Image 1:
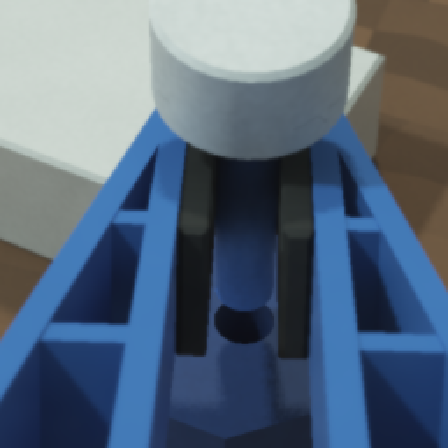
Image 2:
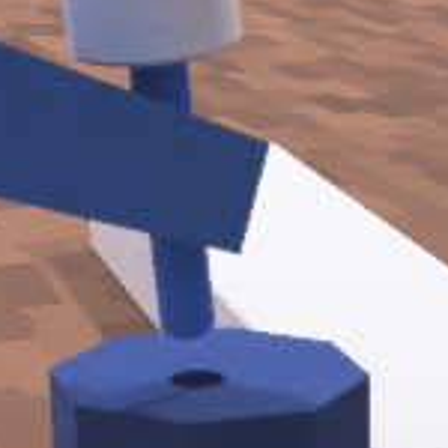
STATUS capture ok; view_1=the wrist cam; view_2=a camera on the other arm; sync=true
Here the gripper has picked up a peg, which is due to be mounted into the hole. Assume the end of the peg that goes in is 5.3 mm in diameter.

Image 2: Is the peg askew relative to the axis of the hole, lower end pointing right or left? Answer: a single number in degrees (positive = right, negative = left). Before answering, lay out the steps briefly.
Lower end at [189, 332]
30 mm back along its center line: [152, 17]
If it were straight, that would be at [181, 12]
The difference has a component of 28.5 px left
At about 11.18 px/mm, that's 28.5 / 11.18 = 2.5 mm
Its top leans asin(2.5 / 30) = 5° that way, so its lower end points right
=> 5

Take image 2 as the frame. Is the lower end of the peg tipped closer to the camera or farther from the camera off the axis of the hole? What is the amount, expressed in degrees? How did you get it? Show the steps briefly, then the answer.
Lower end at [189, 332]
30 mm back along its center line: [152, 17]
If it were straight, that would be at [181, 12]
The difference has a component of 2.9 px closer to the camera
At about 1.51 px/mm, that's 2.9 / 1.51 = 1.9 mm
Its top leans asin(1.9 / 30) = 4° that way, so its lower end points farther from the camera
=> 4° farther

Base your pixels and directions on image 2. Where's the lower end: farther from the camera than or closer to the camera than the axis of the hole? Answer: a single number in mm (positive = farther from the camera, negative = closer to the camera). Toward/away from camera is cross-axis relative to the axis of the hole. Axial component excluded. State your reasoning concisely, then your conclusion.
Image 2: lower end at [189, 332], hole at [197, 378]
Image 1: lower end at [244, 291], hole at [244, 320]
Let g be the gap along the axis, d the offset away from image 2's camera, and s the offset to the right in image 2
s ≈ -0.7 mm
In image 2 it looks 4.5 mm out along the axis: 0.95 g + 0.3 d = 4.5
In image 1 it looks -0.1 mm across the axis (right is positive): -0.79 d + 0.61 s = -0.1
Solving: g = 4.9 mm, d = -0.4 mm
=> -0.4
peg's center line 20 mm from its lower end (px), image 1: [248, 147]
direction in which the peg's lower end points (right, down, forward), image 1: [-0.01, 0.70, 0.71]
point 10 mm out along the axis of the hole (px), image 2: [194, 277]
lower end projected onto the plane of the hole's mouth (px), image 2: [190, 380]
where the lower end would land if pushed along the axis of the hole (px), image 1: [243, 326]

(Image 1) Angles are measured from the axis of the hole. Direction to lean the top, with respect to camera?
Away from the camera.
